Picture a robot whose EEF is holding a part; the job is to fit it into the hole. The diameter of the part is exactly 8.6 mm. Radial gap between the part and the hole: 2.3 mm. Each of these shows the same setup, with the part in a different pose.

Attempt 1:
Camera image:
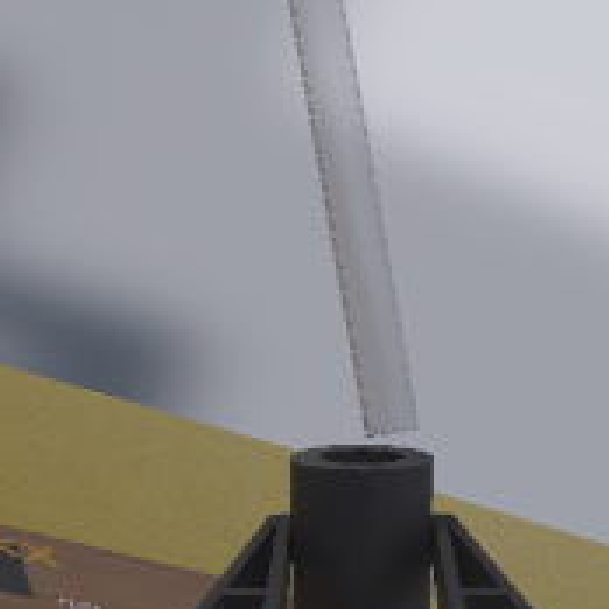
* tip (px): (393, 431)
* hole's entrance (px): (362, 456)

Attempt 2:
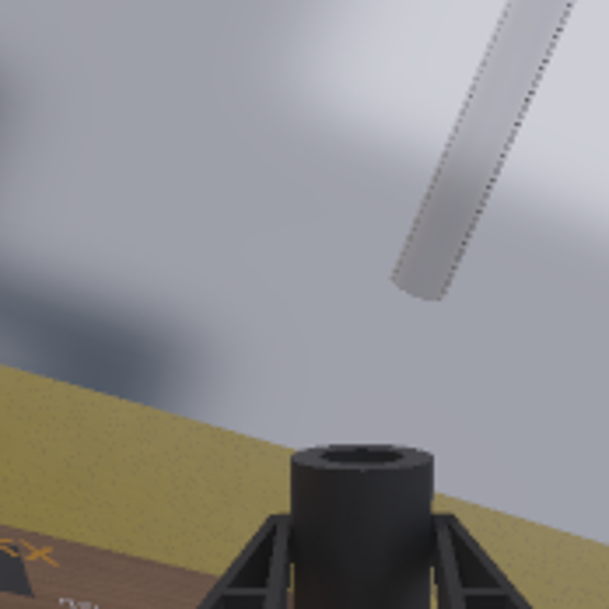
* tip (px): (417, 287)
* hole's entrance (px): (362, 456)

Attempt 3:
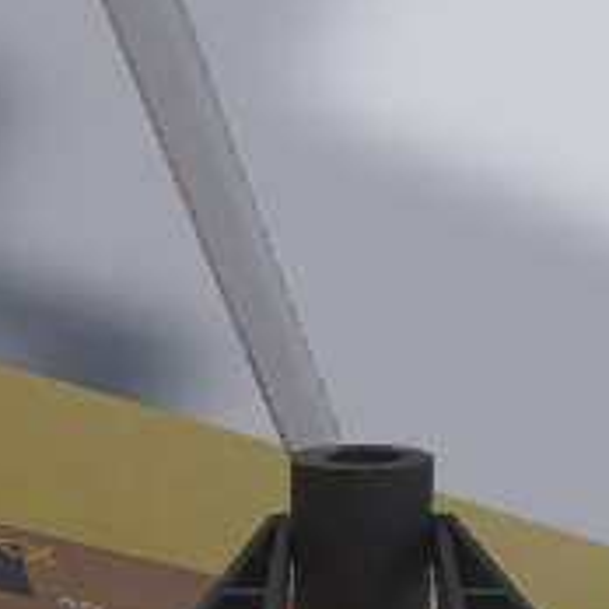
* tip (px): (314, 443)
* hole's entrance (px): (362, 456)

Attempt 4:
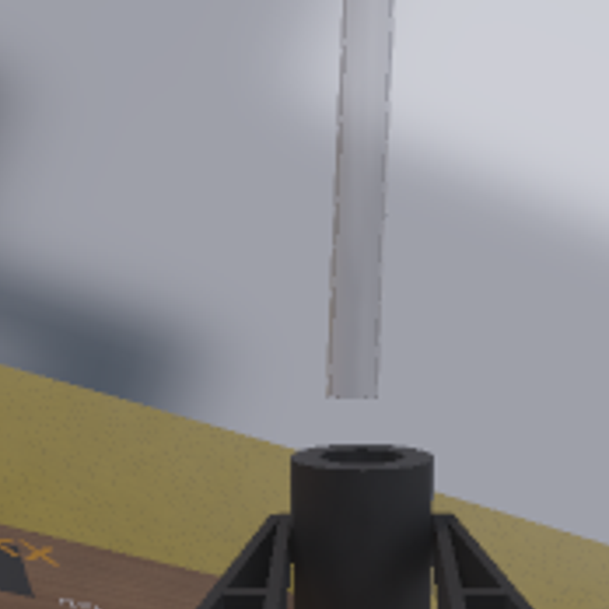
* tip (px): (351, 397)
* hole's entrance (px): (362, 456)

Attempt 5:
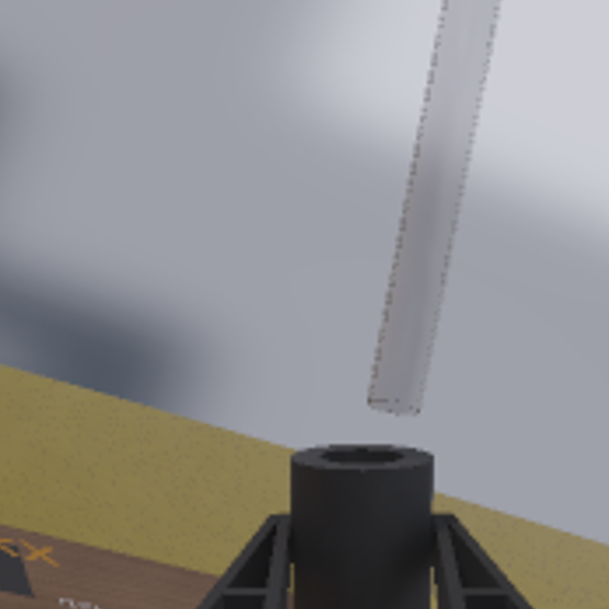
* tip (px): (393, 407)
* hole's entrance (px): (362, 456)

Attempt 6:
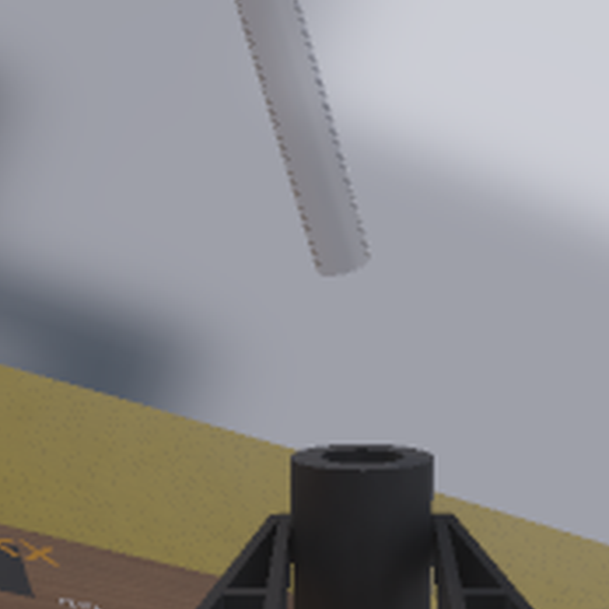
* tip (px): (344, 263)
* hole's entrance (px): (362, 456)

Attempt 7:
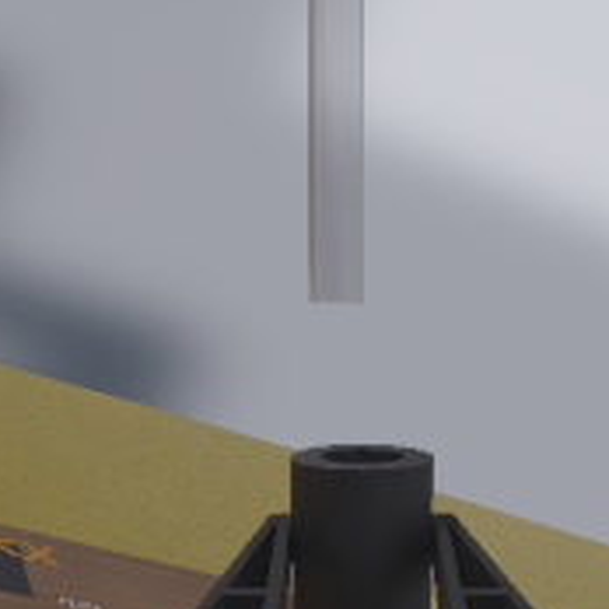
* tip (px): (336, 301)
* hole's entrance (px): (362, 456)

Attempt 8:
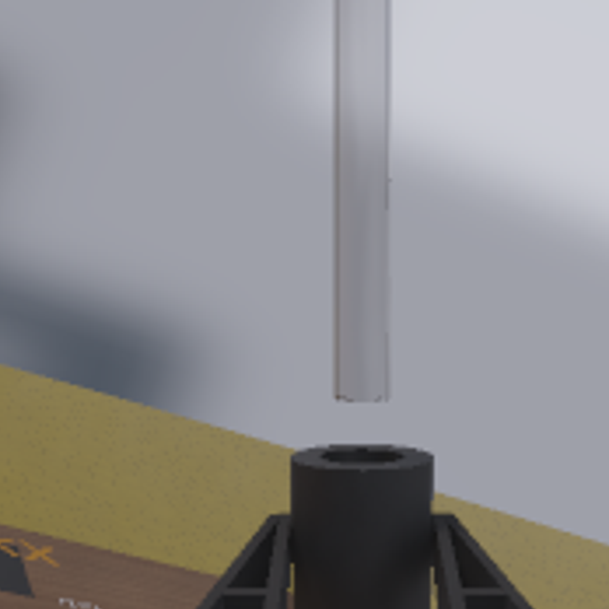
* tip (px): (362, 398)
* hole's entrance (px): (362, 456)
